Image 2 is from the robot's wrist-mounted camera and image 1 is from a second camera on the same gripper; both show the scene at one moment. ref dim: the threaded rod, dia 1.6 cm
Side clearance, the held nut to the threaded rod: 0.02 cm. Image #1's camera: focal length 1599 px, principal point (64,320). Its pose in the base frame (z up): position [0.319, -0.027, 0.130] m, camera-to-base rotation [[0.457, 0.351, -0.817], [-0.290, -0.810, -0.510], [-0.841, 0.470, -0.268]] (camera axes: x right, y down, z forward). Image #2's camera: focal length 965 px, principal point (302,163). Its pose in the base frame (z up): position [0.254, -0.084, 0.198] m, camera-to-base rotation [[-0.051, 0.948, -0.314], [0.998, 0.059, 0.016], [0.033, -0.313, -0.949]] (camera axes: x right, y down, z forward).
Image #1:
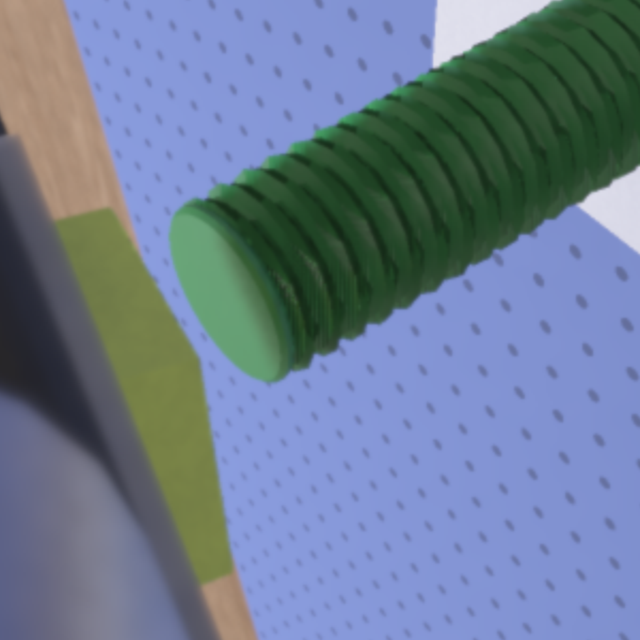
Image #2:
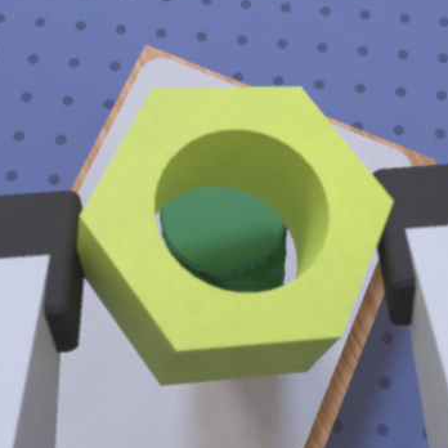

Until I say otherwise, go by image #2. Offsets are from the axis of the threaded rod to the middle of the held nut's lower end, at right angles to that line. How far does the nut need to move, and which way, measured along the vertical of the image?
8.5 mm toward the top
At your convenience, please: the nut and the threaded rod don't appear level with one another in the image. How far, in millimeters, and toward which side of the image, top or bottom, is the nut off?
Toward the bottom, 8.5 mm
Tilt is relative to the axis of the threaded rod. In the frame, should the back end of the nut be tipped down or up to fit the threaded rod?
down
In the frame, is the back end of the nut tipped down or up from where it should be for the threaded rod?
up
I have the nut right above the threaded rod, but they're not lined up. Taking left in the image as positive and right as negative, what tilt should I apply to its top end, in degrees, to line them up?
11°
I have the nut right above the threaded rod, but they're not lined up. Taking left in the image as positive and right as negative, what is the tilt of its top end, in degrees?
-11°
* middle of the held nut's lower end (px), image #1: (147,408)
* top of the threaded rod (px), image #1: (222,298)
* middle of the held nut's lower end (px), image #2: (220,258)
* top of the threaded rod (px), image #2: (223,209)
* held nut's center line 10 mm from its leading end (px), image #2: (236,222)
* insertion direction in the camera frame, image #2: [-0.03, 0.31, 0.95]
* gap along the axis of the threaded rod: 11.8 mm
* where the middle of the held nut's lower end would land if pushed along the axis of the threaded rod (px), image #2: (225,280)
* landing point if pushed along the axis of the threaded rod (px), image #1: (283,328)
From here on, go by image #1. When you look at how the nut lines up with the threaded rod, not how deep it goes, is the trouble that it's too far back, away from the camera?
No
